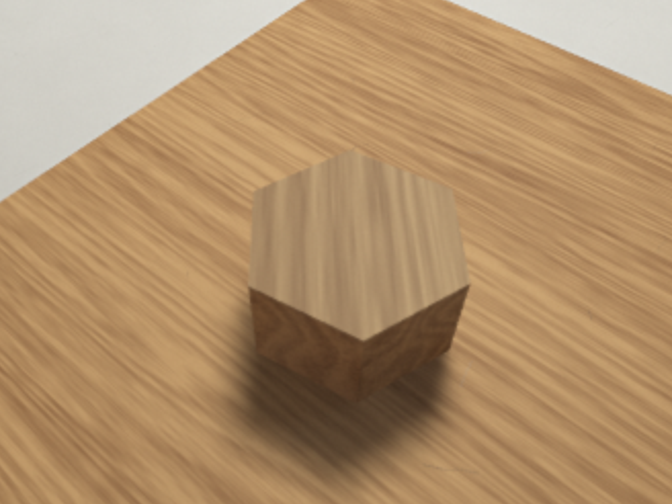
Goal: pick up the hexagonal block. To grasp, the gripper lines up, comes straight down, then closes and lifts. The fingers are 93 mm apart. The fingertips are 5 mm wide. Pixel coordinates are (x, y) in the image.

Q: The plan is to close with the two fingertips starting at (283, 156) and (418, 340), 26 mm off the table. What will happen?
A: It's held firmly, and lifts cleanly.
